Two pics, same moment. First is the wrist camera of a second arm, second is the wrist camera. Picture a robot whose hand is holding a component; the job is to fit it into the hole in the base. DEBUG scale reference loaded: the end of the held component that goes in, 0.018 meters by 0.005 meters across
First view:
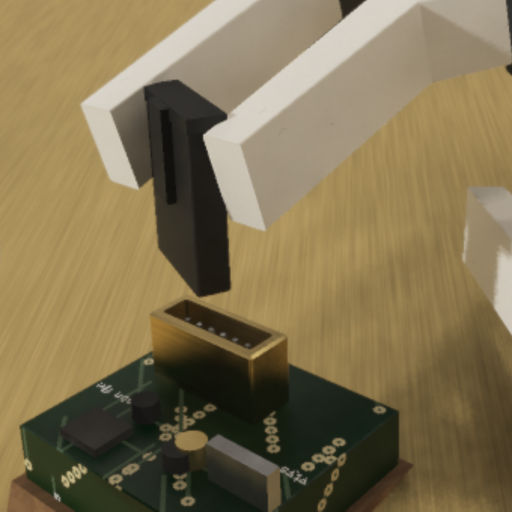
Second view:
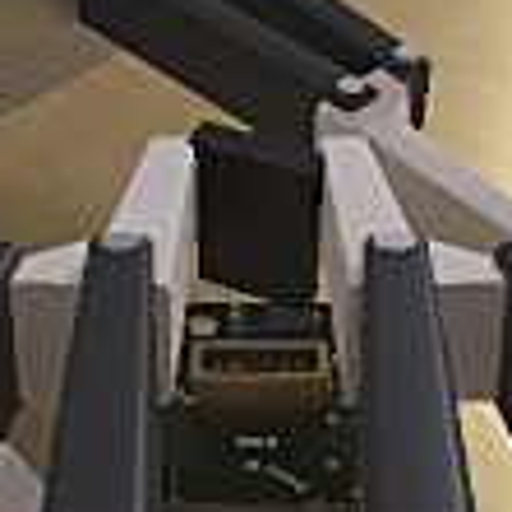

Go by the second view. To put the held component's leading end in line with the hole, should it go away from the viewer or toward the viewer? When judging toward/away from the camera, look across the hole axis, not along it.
toward

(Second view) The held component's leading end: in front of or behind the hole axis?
behind

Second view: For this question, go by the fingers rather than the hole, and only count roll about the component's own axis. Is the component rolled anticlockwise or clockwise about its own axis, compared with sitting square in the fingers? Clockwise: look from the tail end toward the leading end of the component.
clockwise

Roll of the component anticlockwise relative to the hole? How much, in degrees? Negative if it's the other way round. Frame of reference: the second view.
-26

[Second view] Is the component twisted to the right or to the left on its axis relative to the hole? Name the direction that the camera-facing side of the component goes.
left

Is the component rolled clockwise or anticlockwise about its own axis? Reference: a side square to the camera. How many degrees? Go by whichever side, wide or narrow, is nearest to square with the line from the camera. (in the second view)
clockwise, 25 degrees

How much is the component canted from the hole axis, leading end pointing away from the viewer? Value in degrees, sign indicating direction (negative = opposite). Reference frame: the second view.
0
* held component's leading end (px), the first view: (192, 269)
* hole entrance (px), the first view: (216, 323)
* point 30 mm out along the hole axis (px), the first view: (205, 133)
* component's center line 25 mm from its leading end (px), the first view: (181, 101)
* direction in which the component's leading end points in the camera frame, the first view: [0.05, 0.94, 0.33]
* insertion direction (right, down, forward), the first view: [0.05, 0.94, 0.33]
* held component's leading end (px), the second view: (257, 287)
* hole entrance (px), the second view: (259, 358)
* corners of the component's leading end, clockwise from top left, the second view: (212, 260), (319, 294), (305, 315), (197, 279)
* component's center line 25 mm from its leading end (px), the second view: (258, 150)
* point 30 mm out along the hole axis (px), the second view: (260, 203)
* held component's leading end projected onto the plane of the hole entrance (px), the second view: (257, 339)
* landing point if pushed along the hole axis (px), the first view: (197, 335)
